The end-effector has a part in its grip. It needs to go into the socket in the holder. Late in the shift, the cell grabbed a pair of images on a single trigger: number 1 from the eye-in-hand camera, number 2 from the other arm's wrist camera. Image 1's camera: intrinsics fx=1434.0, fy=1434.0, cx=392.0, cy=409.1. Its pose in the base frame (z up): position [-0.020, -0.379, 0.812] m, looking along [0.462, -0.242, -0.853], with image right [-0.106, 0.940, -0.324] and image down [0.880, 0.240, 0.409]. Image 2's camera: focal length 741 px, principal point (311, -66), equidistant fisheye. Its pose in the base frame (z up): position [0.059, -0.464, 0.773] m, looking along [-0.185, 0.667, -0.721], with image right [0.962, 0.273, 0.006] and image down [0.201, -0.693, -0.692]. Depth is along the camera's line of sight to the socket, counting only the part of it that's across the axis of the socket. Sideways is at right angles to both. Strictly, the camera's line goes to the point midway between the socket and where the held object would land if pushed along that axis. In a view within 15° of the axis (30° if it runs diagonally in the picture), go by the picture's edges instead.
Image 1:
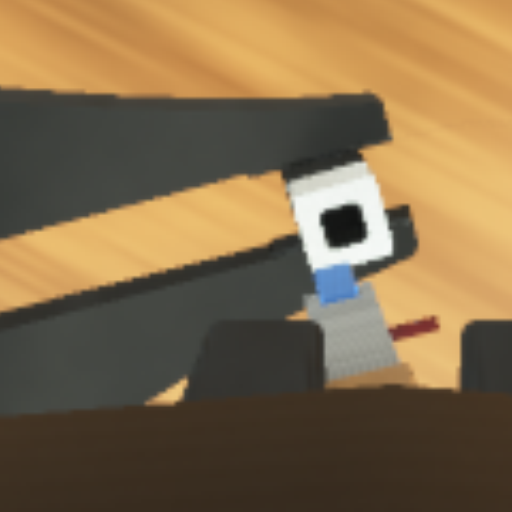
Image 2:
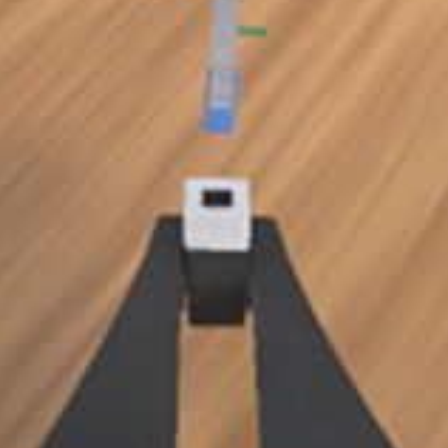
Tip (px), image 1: (334, 282)
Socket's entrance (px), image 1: (344, 226)
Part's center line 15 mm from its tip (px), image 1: (352, 344)
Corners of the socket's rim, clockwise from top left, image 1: (319, 213), (358, 201), (368, 239), (329, 250)
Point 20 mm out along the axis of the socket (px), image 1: (372, 290)
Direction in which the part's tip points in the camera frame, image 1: [-0.14, -0.45, 0.88]
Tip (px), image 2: (219, 125)
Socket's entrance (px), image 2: (217, 198)
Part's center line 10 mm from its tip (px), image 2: (223, 59)
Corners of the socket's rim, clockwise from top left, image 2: (202, 188), (232, 189), (232, 207), (201, 207)
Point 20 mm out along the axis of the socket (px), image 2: (219, 78)
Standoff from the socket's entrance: 14.7 mm
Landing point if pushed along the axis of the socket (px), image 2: (218, 211)
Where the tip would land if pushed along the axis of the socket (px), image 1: (317, 236)
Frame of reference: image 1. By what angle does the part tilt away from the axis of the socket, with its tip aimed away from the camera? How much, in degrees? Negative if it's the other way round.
-1
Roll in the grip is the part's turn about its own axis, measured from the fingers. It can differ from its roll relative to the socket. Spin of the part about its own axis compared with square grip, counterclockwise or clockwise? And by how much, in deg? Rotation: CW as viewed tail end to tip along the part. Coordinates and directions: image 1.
Unclear from this view: probably between 12 degrees clockwise and 16 degrees counterclockwise. A closer look or another angle would help.
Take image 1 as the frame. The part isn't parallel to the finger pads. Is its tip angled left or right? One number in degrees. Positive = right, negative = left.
-8
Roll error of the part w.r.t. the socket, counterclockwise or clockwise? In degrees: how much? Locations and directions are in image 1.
Can't tell exactly from this view: somewhere between 14 degrees clockwise and 15 degrees counterclockwise. I'd look again from closer, or from another side.
